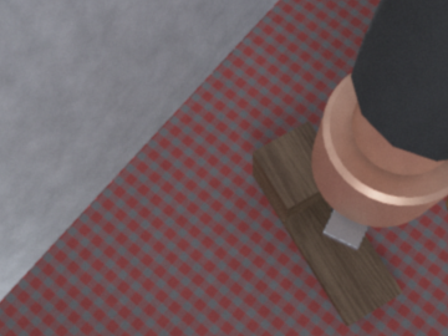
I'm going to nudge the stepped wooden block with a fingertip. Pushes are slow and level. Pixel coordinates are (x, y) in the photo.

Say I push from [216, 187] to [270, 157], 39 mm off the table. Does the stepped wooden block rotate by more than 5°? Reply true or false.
true
